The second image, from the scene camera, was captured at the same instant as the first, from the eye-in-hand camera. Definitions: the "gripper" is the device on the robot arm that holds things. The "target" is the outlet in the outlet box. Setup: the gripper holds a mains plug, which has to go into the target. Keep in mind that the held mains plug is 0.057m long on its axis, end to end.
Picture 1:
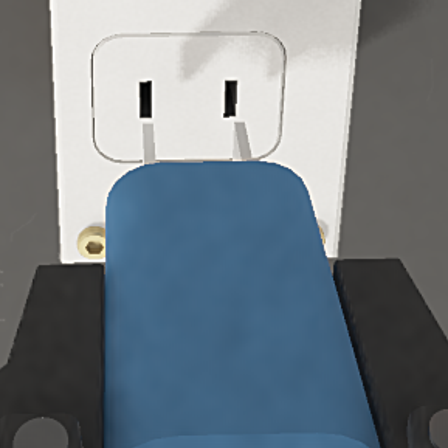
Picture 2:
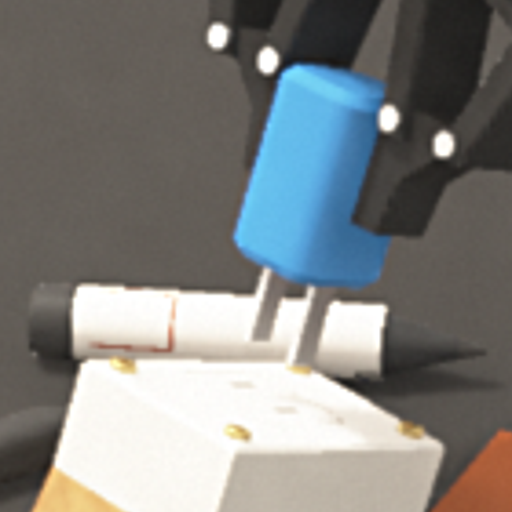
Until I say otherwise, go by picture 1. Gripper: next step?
It's lined up and straight, so push it straight in.
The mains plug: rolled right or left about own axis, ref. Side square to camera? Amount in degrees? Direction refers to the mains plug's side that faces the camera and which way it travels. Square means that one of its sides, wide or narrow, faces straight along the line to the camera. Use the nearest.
Right, 7 degrees
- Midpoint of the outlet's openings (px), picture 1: [188, 99]
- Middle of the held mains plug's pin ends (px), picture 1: [193, 139]
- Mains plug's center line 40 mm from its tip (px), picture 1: [224, 387]
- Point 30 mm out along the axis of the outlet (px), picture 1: [206, 247]
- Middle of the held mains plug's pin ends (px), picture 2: [277, 354]
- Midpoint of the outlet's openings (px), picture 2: [264, 397]
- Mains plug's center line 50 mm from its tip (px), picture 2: [348, 119]
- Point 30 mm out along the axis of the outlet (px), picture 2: [306, 259]
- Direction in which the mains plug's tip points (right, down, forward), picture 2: [-0.30, 0.91, 0.29]
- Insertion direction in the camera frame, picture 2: [-0.30, 0.91, 0.28]
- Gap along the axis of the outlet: 9.5 mm
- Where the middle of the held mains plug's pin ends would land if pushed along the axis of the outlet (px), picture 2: [264, 397]
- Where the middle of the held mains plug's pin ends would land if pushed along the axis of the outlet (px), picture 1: [188, 99]
